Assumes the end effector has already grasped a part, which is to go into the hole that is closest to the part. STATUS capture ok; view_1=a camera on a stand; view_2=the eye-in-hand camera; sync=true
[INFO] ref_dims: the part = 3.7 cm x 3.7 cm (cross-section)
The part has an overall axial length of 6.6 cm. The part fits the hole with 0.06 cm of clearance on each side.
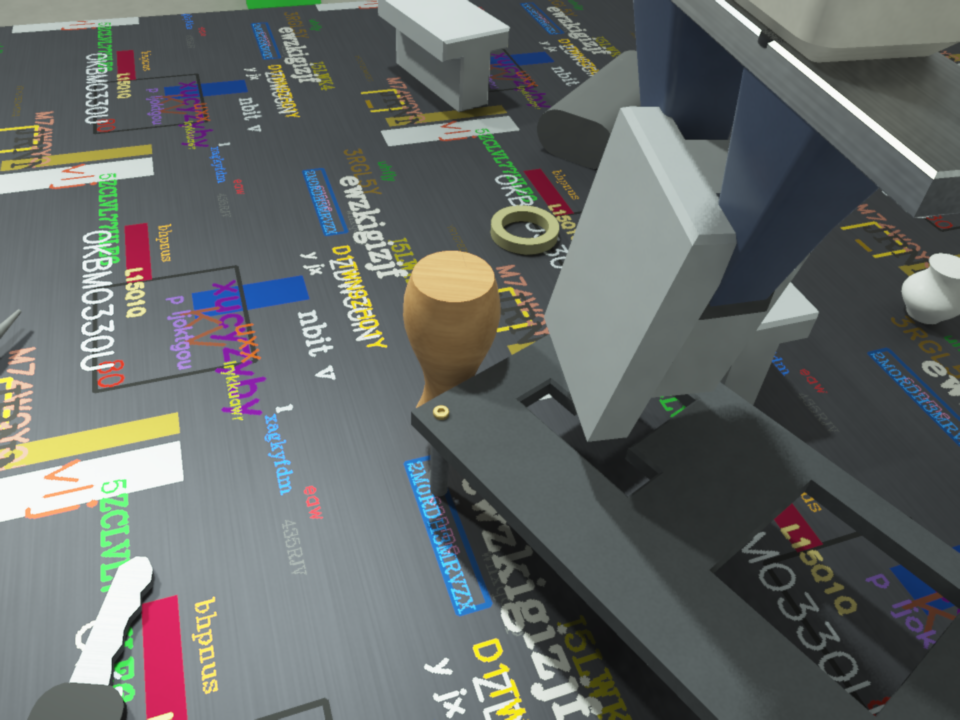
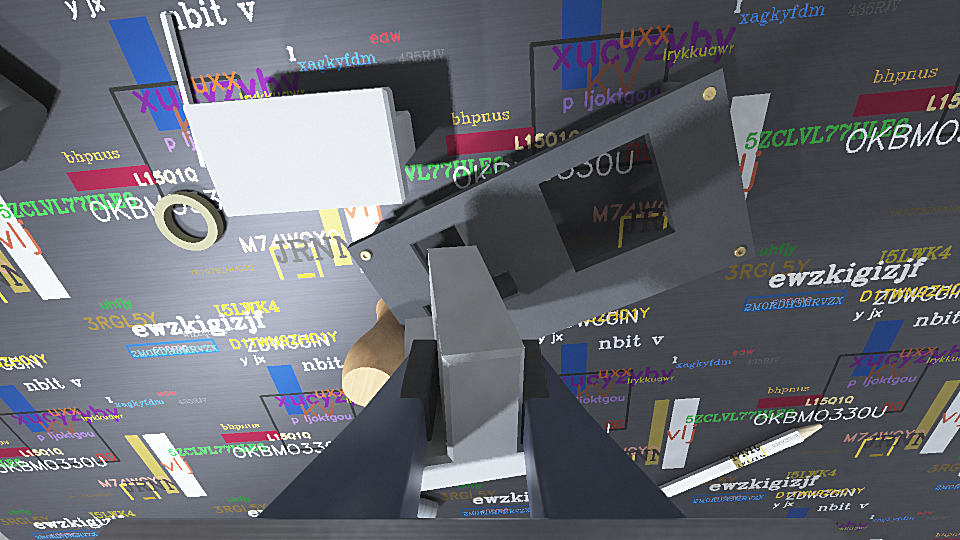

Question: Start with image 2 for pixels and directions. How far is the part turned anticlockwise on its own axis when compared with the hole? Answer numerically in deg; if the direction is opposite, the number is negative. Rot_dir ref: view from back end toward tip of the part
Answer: -26

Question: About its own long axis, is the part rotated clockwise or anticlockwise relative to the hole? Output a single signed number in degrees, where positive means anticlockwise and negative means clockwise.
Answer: -26

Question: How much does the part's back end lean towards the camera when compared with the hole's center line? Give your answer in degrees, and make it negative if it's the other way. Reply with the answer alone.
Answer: 6

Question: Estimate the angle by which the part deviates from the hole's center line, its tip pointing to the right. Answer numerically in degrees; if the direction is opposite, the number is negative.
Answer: -9

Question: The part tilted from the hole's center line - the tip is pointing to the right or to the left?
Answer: left

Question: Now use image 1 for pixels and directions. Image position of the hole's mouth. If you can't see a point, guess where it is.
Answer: (623, 409)

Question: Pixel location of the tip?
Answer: (632, 372)

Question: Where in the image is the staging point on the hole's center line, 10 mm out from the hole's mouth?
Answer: (630, 383)

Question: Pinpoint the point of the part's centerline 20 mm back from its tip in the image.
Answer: (660, 321)

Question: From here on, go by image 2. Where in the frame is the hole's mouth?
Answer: (456, 275)

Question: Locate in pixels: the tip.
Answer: (453, 292)

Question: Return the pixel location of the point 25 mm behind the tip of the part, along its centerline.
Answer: (462, 328)

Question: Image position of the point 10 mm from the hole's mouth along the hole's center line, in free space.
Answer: (454, 287)

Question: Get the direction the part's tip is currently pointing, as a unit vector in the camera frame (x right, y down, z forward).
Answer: [-0.17, -0.39, 0.91]

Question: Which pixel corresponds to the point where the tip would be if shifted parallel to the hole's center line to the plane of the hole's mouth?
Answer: (455, 275)

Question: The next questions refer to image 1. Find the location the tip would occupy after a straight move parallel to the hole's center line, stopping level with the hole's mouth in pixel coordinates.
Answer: (622, 409)

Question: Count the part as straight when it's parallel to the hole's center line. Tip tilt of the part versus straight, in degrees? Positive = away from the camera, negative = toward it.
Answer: +6°

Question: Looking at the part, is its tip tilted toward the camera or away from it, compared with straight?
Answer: away
